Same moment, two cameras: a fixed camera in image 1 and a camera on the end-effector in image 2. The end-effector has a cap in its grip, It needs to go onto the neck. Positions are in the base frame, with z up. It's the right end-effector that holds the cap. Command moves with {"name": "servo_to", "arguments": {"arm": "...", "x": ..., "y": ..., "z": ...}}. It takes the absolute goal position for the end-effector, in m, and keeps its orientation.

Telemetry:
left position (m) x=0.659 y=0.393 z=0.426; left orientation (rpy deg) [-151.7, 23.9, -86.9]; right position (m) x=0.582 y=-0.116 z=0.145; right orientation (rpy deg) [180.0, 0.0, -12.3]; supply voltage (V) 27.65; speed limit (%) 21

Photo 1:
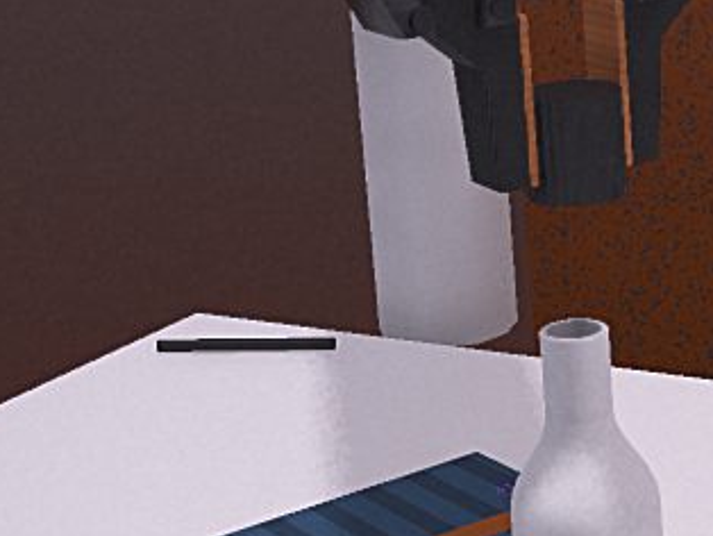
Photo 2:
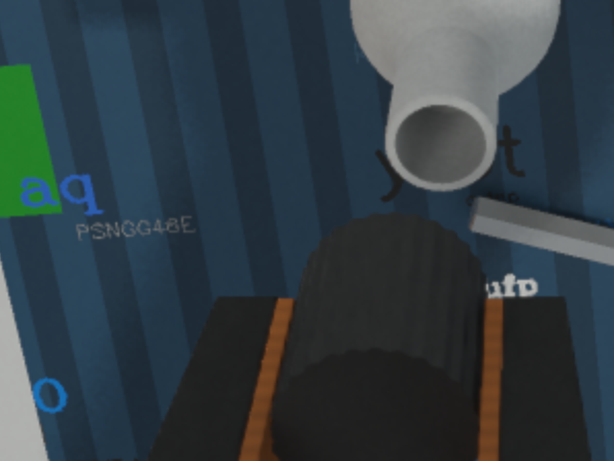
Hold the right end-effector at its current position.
{"name": "servo_to", "arguments": {"arm": "right", "x": 0.582, "y": -0.116, "z": 0.145}}

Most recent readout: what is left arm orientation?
[-151.7, 23.9, -86.9]
